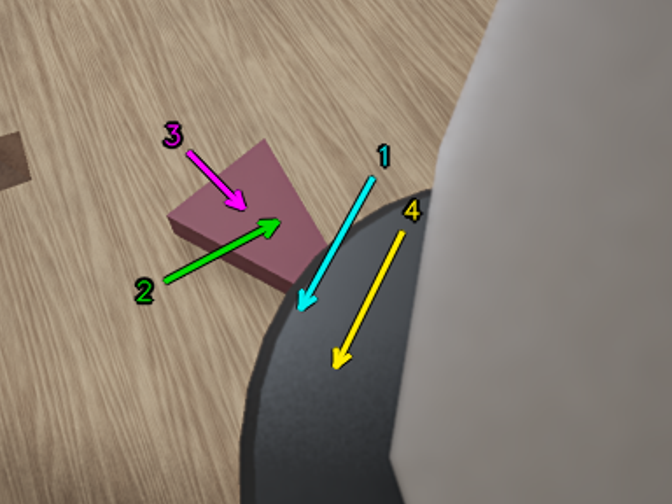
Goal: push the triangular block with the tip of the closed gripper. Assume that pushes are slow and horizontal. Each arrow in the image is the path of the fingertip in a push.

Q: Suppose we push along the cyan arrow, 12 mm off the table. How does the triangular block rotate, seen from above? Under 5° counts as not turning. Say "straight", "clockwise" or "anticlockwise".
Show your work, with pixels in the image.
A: The push goes from (372, 178) to (301, 307).
In the image, it goes mostly down.
The center of mass is at (265, 230).
The push's line passes right of the center of mass.
Pushing down, right of the center of mass, turns it clockwise.
Answer: clockwise
